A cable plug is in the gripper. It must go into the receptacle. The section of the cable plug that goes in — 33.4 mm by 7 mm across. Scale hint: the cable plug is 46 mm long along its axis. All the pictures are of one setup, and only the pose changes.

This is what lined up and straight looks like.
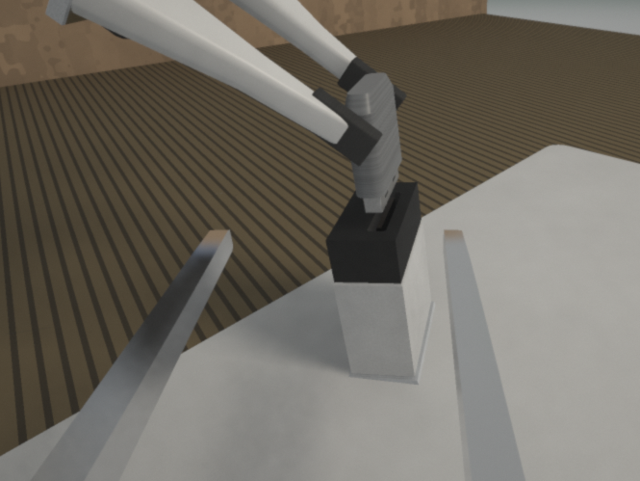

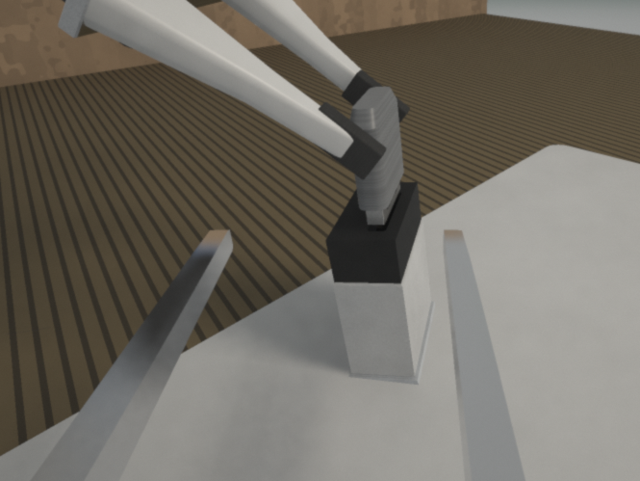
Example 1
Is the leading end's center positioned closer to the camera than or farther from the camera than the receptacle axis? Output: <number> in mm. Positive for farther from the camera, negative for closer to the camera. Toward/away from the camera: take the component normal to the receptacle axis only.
0.0

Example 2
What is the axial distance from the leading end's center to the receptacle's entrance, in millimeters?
2.4

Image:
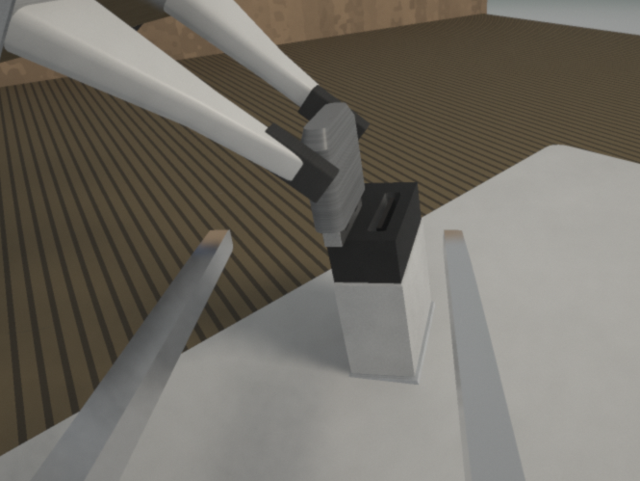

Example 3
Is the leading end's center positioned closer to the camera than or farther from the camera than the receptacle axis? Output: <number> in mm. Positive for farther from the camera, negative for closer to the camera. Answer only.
-7.3

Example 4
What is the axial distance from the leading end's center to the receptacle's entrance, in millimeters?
0.3

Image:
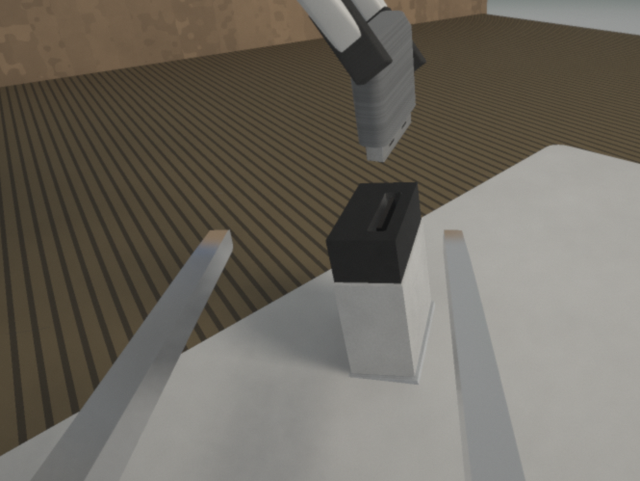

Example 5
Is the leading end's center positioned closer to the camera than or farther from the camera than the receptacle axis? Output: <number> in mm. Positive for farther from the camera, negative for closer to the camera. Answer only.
2.3

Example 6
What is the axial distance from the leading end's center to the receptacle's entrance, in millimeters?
29.6

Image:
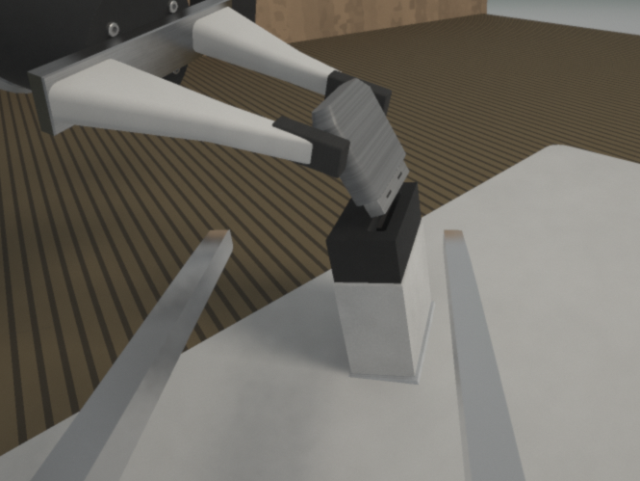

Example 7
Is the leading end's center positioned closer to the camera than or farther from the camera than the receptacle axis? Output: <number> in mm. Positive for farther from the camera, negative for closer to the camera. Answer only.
-0.7

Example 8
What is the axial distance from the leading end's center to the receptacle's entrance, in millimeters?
7.7

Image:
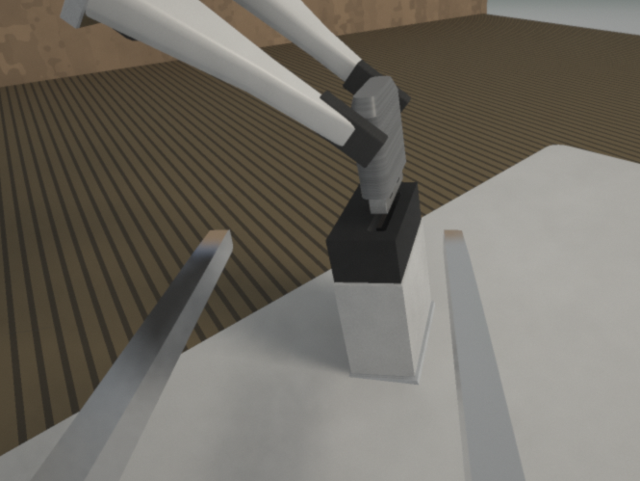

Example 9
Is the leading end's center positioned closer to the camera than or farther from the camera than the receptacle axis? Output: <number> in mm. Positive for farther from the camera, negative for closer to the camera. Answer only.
2.5

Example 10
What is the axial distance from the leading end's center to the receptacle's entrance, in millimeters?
5.8

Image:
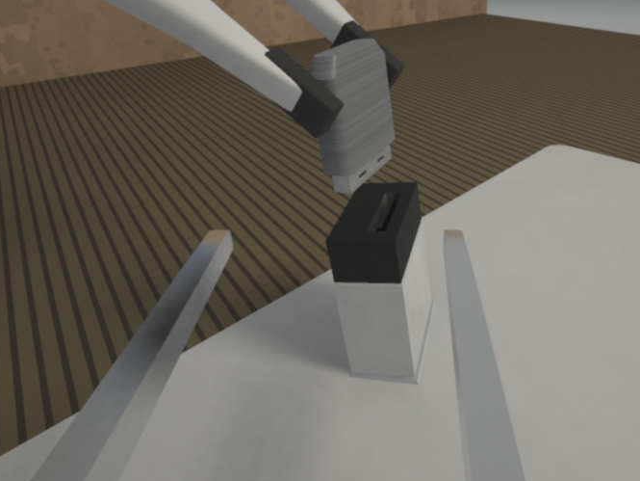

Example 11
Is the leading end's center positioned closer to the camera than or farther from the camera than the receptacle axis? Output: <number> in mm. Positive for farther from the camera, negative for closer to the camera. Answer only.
-15.6

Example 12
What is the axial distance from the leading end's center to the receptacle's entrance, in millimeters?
24.2

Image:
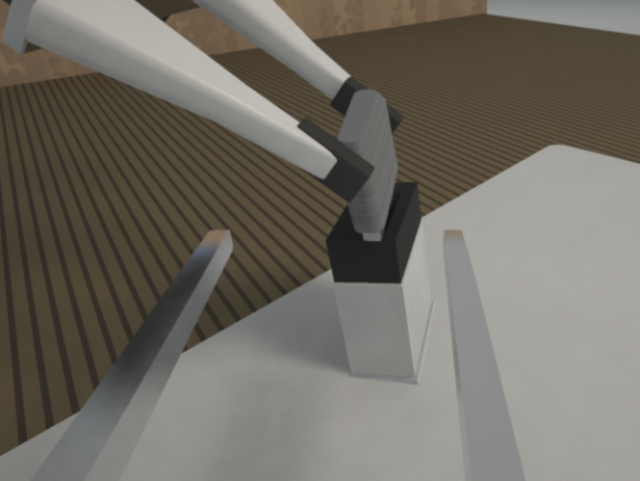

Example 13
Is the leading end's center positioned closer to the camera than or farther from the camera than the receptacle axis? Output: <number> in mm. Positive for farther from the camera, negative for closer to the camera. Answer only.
-8.7

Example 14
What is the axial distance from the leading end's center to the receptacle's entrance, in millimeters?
5.1
